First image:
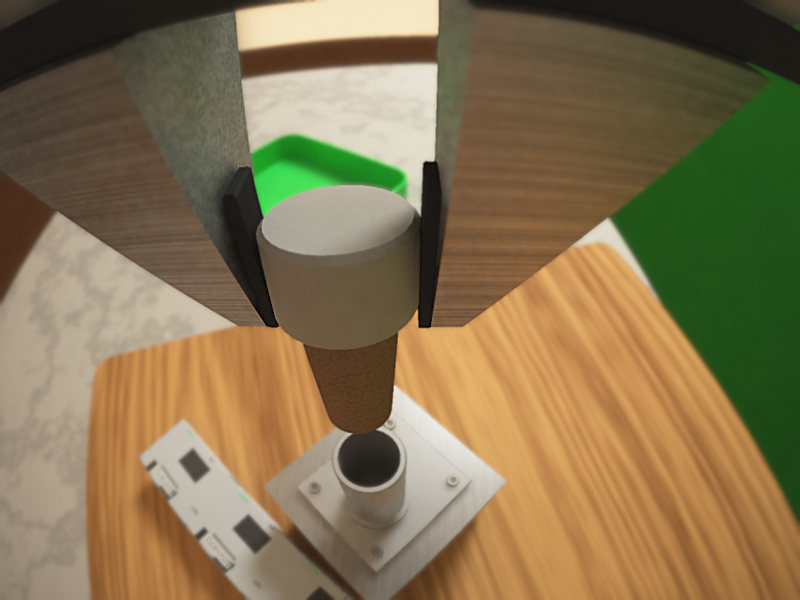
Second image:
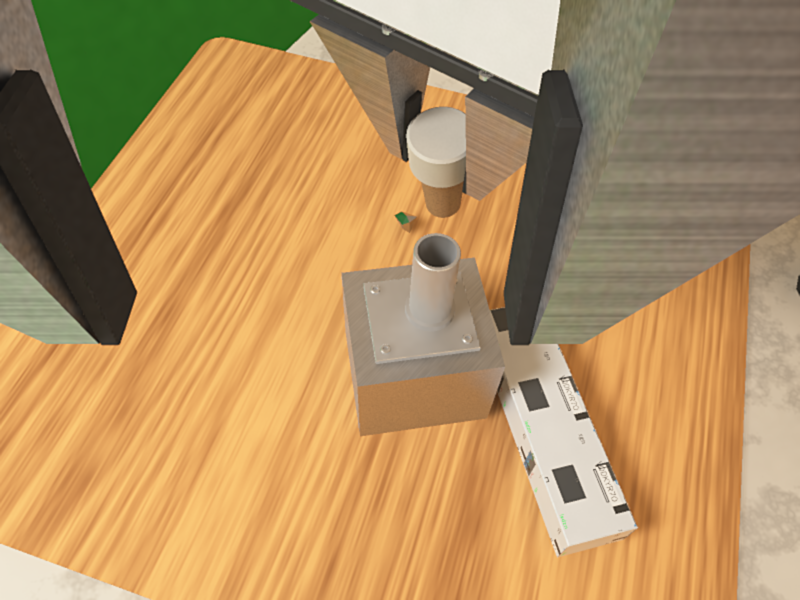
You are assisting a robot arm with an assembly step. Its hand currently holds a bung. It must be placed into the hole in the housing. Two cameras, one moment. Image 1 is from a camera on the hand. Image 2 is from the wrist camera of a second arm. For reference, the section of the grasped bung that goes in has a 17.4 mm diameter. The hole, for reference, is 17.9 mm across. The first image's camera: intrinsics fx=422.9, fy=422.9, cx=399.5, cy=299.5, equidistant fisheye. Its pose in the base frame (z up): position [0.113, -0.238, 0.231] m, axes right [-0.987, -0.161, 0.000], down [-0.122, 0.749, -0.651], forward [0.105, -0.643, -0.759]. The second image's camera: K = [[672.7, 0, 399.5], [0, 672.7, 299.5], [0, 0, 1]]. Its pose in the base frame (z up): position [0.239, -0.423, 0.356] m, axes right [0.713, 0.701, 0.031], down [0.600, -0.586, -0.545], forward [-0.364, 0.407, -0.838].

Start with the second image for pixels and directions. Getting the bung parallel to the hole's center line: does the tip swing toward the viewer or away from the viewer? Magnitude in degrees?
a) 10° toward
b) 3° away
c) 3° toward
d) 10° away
a
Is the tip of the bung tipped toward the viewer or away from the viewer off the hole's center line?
away
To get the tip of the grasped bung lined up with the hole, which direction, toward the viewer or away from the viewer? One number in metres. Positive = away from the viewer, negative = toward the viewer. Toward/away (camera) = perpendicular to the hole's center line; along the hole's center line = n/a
0.000
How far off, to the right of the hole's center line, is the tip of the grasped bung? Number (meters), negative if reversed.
0.000
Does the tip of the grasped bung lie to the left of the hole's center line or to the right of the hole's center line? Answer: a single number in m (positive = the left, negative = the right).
0.000
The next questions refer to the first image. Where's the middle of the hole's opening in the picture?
(369, 457)
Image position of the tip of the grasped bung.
(359, 406)
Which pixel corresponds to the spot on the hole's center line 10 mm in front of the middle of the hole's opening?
(366, 445)
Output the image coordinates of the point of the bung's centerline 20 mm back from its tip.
(350, 339)
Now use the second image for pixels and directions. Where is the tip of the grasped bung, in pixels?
(443, 202)
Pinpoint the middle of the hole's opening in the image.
(437, 251)
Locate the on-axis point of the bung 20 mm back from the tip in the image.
(442, 174)
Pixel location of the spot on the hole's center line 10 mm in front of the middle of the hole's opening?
(439, 237)
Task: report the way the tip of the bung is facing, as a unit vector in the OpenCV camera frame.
[0.07, 0.40, 0.91]
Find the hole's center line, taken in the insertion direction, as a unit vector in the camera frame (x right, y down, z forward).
[-0.03, 0.54, 0.84]
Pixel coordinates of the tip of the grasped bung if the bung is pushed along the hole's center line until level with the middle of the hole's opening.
(437, 251)
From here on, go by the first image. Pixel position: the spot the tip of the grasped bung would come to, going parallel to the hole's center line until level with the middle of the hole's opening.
(369, 457)
